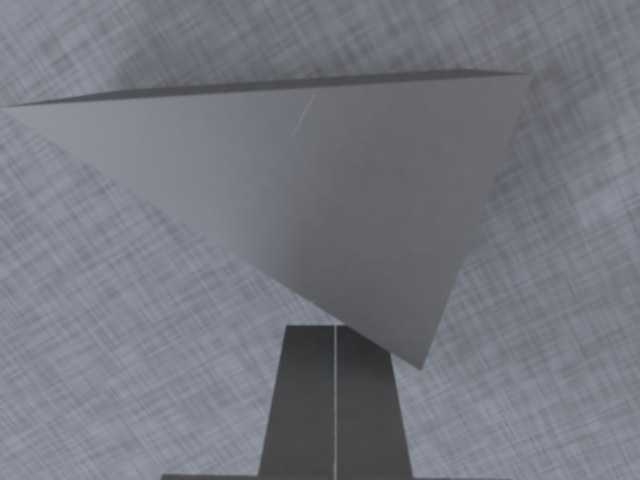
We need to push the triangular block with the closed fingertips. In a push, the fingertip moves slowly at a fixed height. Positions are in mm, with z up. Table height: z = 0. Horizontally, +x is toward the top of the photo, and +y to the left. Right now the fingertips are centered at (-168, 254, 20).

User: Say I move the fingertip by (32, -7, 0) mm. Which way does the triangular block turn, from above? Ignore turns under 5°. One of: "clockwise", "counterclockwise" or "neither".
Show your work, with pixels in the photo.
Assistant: The push goes from (335, 367) to (371, 229).
In the photo, it goes mostly up.
The center of mass is at (322, 166).
The push's line passes right of the center of mass.
Pushing up, right of the center of mass, turns it counterclockwise.
Answer: counterclockwise
